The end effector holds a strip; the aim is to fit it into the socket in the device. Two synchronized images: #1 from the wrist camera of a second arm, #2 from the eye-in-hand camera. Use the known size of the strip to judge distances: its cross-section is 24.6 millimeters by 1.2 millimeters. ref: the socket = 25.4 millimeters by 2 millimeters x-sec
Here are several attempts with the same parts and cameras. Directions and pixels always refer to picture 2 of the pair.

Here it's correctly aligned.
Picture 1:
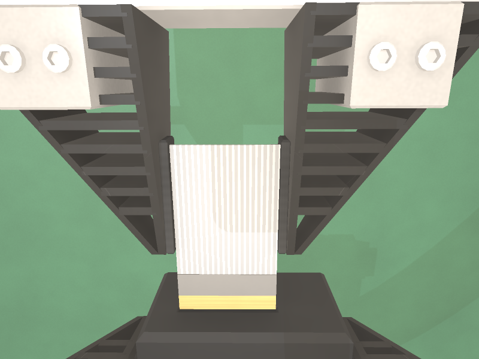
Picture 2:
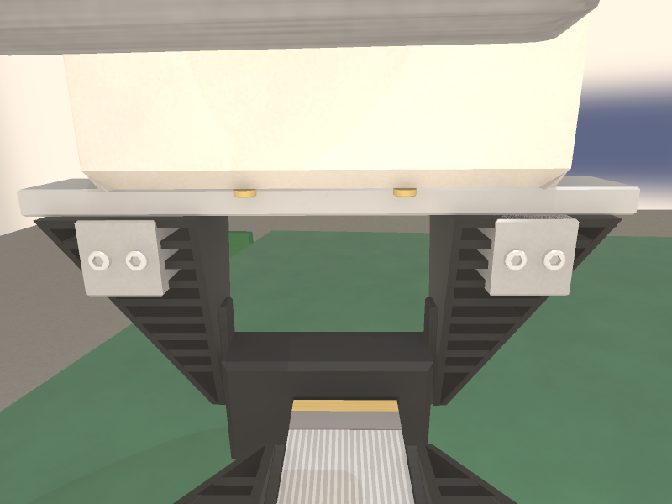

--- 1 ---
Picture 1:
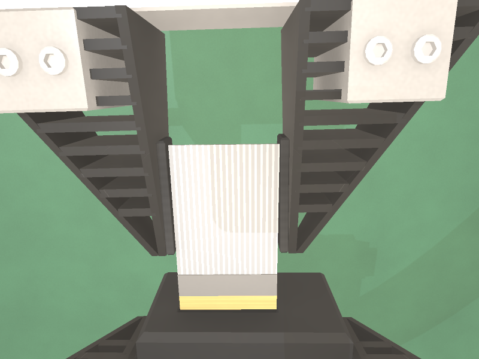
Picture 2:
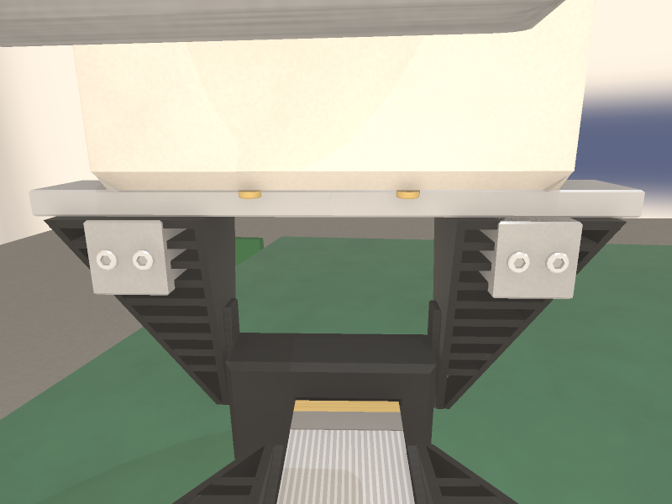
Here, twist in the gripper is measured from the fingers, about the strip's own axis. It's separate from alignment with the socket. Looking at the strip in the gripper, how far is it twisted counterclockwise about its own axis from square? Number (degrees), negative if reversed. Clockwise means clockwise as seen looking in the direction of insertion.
0

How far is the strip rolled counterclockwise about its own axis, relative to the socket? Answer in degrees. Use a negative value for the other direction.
0
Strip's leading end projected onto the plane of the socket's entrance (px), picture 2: [346, 401]

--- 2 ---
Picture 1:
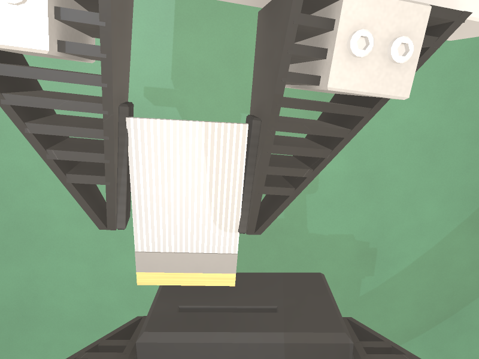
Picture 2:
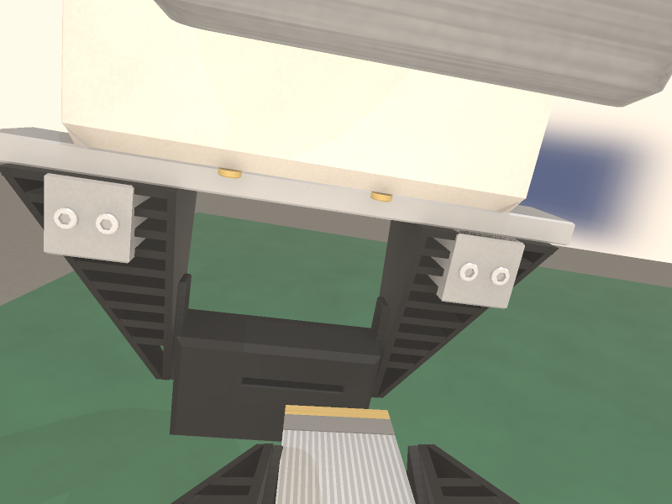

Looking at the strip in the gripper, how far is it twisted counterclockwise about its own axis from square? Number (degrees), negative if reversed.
-5

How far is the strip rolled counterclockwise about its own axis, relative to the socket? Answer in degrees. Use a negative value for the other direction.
+4
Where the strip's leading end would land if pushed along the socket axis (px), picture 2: [333, 392]

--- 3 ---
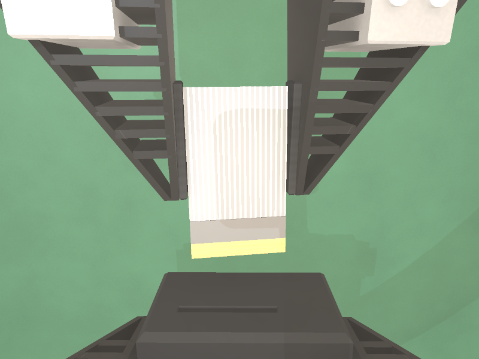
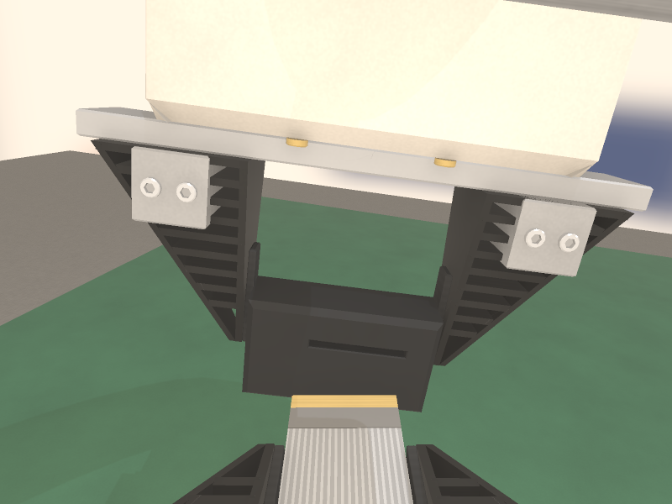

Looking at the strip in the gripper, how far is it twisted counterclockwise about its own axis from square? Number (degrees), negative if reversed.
0

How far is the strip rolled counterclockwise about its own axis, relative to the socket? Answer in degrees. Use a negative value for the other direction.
+8
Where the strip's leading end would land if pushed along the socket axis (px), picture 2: [343, 364]
